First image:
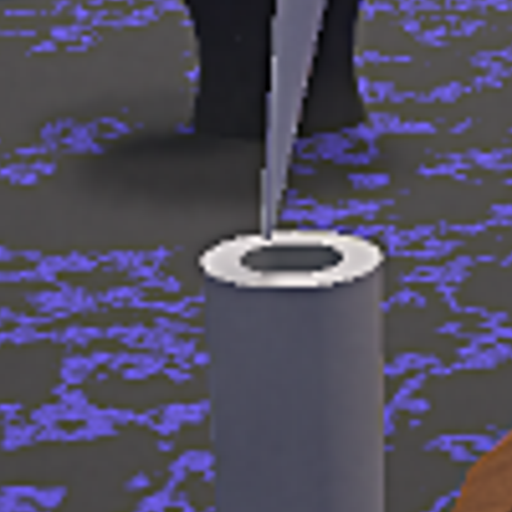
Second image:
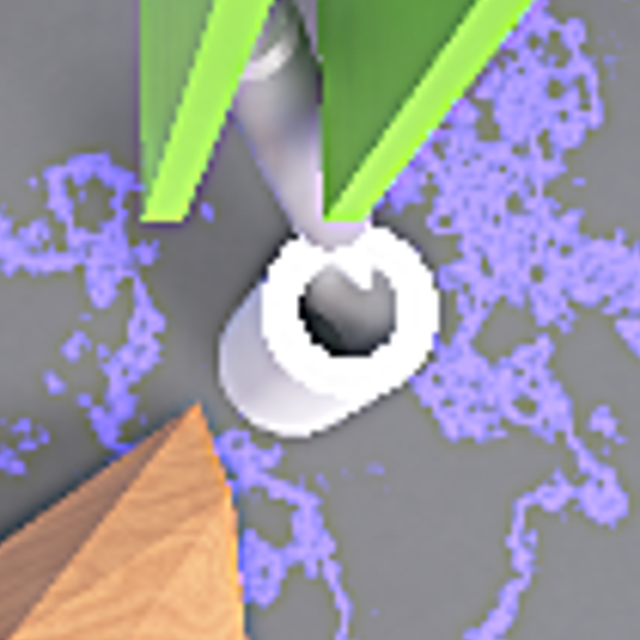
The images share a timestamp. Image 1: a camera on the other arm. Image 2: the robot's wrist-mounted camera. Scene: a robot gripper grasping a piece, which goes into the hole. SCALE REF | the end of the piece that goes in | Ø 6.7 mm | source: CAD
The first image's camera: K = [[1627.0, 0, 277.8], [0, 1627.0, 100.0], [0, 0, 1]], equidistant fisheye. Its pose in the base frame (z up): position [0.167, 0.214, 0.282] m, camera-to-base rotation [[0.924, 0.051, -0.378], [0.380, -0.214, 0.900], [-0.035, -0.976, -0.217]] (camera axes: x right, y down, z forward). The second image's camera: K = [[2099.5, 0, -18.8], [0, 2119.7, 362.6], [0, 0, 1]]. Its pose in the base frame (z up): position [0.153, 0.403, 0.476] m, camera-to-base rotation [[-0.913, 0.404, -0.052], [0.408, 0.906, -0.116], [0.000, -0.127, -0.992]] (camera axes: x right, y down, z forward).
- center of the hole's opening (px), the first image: [291, 258]
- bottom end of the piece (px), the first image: [266, 237]
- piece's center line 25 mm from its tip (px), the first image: [294, 43]
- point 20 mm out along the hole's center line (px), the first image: [285, 95]
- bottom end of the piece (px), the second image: [363, 282]
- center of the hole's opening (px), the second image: [349, 309]
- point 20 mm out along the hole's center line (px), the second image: [380, 282]
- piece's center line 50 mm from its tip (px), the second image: [321, 192]
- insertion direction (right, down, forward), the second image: [0.00, 0.13, 0.99]
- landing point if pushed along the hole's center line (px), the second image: [359, 286]
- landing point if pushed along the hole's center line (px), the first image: [266, 261]
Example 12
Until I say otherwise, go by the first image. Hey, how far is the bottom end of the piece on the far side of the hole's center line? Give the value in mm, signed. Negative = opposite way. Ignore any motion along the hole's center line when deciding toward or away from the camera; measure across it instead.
-1.0
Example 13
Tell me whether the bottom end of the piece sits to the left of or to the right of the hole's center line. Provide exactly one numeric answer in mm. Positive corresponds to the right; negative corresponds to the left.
-2.9
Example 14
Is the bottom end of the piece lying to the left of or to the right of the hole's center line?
left
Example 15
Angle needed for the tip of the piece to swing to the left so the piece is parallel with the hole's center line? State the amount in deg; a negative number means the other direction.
-9
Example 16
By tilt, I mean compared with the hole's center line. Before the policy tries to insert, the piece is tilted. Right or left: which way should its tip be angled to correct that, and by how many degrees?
Right, 9 degrees
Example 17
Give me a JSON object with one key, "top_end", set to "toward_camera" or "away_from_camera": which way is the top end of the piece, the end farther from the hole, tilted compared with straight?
{"top_end": "toward_camera"}
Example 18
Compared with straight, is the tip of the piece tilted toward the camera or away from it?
The tip is tilted 12° away from the camera.
